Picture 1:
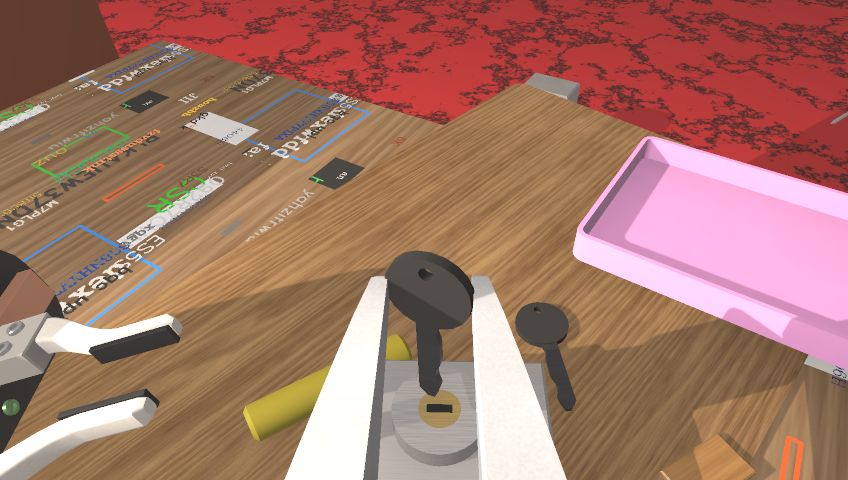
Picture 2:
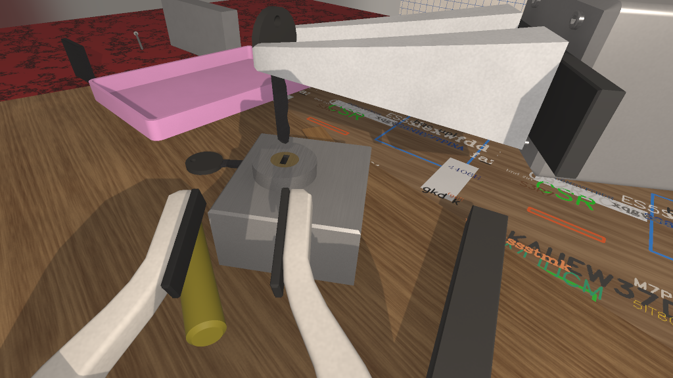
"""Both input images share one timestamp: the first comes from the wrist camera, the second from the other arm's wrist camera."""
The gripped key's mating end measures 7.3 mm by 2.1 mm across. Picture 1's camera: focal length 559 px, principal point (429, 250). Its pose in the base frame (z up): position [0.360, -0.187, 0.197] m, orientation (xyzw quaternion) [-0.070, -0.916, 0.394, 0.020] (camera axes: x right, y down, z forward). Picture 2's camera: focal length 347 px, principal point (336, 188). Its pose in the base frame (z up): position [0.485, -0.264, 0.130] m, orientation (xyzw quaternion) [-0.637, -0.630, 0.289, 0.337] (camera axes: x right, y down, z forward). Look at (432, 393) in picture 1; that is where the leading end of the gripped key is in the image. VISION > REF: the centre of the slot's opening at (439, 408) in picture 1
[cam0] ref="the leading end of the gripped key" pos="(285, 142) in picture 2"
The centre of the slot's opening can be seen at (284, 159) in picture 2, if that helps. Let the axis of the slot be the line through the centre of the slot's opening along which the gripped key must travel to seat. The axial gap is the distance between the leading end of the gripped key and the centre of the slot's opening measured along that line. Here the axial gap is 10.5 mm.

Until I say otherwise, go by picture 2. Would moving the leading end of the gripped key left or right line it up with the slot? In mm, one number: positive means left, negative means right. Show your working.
Leading end at (285, 142), slot at (284, 159)
Gap along the axis ≈ 10.5 mm
Pushed straight in, it lands at (286, 162)
Its miss has a component of 1.2 px right
Scale that way ≈ 2.17 px/mm
Offset = 1.2 / 2.17 = 0.6 mm
=> 0.6
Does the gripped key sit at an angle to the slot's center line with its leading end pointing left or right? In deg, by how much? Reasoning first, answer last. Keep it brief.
Leading end at (285, 142)
50 mm back along its center line: (273, 19)
If it were straight, that would be at (280, 19)
The difference has a component of 6.9 px left
At about 2.84 px/mm, that's 6.9 / 2.84 = 2.4 mm
Its rear end leans asin(2.4 / 50) = 3° that way, so its leading end points right
=> 3 deg right
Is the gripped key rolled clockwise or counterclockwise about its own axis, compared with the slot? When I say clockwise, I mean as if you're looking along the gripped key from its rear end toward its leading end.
Clockwise
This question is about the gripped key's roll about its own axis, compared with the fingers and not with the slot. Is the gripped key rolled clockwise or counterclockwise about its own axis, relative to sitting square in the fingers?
Clockwise
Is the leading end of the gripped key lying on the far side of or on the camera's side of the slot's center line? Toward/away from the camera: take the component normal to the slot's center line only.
Camera's side
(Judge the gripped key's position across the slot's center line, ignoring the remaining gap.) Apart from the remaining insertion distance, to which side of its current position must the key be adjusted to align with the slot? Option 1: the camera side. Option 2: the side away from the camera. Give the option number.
2
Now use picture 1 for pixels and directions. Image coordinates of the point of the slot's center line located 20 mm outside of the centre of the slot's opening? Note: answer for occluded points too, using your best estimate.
(439, 371)
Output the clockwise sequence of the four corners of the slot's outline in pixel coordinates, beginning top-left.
(426, 403), (452, 404), (452, 412), (426, 412)
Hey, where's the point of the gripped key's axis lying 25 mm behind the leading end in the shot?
(430, 337)
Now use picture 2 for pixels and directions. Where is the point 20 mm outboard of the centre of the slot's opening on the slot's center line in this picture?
(283, 120)
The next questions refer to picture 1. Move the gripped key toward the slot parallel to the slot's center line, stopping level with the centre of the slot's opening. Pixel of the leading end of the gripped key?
(433, 411)
